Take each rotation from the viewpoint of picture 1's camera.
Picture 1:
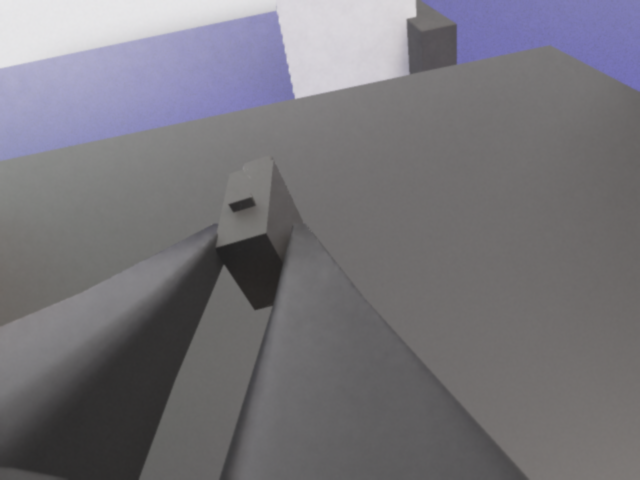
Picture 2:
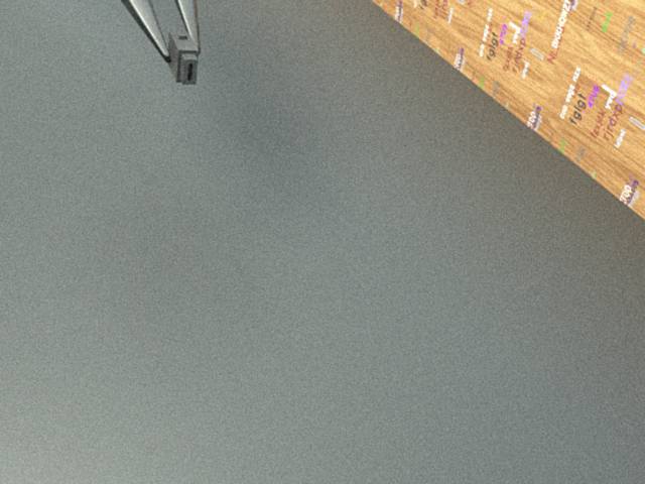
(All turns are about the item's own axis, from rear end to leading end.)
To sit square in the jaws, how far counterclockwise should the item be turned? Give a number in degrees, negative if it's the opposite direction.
-19
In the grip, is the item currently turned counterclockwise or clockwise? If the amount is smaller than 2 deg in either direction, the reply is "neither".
Counterclockwise
